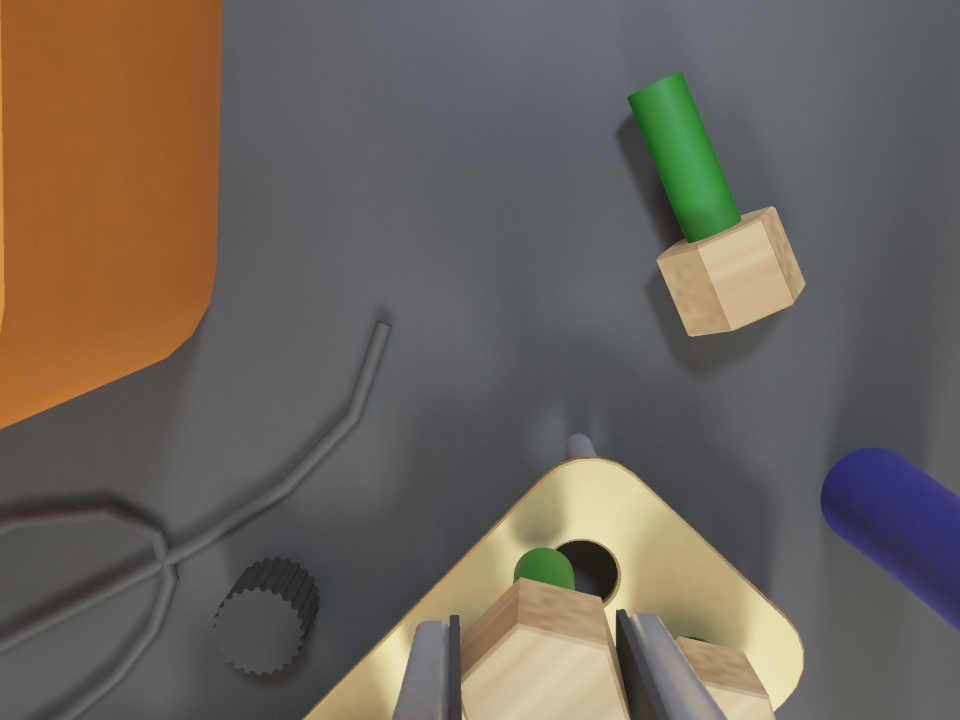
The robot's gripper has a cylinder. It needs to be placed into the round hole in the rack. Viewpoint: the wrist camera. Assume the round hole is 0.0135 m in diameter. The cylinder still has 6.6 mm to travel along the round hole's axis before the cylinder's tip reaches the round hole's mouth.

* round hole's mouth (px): [580, 577]
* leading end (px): [543, 576]
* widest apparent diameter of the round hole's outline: 75 px
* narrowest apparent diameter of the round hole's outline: 71 px
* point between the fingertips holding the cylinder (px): [537, 649]
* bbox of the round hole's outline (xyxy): [543, 541, 618, 612]
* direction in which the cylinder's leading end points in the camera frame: [0.07, -0.14, 0.99]
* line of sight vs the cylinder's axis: 21°
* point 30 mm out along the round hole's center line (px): [599, 655]
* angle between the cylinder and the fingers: 7°
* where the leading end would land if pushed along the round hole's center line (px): [541, 561]
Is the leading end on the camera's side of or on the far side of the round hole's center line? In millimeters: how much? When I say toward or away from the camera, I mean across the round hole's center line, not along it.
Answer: camera's side, 4.1 mm
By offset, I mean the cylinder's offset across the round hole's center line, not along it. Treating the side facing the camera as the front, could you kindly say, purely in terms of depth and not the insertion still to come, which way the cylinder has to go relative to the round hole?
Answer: Toward the back
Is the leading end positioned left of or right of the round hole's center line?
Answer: left
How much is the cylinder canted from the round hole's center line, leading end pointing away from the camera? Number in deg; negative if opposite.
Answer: 1
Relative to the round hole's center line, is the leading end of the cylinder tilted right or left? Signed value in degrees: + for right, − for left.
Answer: 3
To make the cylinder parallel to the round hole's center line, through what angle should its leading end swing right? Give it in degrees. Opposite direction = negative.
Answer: -3
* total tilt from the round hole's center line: 3°
